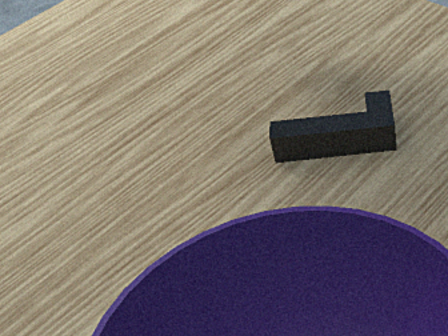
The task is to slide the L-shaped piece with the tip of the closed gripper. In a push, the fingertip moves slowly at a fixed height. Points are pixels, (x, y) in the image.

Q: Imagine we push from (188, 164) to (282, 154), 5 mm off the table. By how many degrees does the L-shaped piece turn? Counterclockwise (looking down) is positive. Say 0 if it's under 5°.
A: 0
